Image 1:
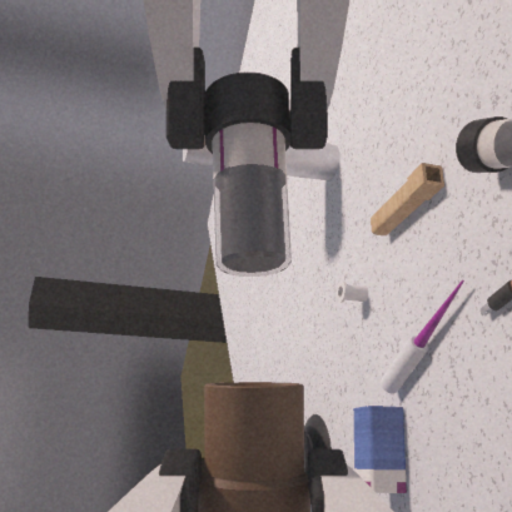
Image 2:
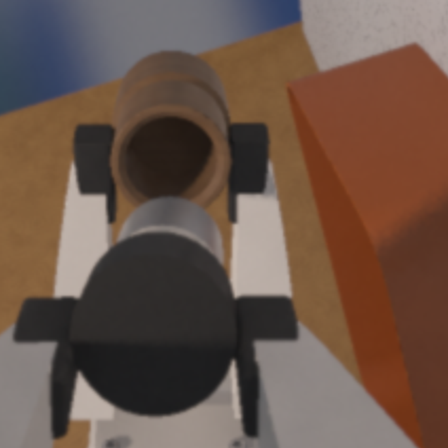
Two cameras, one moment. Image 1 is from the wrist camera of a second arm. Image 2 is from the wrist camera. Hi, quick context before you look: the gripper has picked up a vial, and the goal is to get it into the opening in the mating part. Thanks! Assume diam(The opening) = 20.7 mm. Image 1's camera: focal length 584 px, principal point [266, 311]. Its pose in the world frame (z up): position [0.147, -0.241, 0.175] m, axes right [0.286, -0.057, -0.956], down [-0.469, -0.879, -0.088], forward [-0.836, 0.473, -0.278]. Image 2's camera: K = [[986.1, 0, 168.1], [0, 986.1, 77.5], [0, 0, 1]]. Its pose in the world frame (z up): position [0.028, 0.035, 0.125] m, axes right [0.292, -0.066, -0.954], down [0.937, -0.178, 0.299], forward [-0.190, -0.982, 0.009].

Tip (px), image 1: [254, 267]
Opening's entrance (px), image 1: [254, 384]
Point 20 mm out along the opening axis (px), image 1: [254, 310]
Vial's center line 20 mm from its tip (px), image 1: [250, 196]
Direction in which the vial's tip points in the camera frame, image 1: [0.05, 0.97, -0.22]
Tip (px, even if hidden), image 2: [170, 246]
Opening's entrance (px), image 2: [171, 162]
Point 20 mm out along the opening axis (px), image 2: [170, 194]
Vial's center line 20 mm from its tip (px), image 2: [164, 276]
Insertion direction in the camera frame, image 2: [0.01, -0.23, 0.97]
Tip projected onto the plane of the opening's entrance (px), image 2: [171, 191]
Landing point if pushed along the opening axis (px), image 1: [253, 385]

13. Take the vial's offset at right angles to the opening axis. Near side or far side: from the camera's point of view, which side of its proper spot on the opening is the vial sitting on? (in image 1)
Near side

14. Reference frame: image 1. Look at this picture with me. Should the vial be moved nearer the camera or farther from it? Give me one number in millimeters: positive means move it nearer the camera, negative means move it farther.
-7 mm

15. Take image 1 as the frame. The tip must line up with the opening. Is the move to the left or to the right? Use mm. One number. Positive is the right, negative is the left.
0

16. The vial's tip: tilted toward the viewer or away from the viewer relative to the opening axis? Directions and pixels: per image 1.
Toward

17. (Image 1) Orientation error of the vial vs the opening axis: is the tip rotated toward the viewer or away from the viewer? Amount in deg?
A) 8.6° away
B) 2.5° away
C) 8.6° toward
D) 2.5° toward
C

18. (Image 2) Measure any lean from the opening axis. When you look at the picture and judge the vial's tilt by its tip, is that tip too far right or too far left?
The tip is too far right.
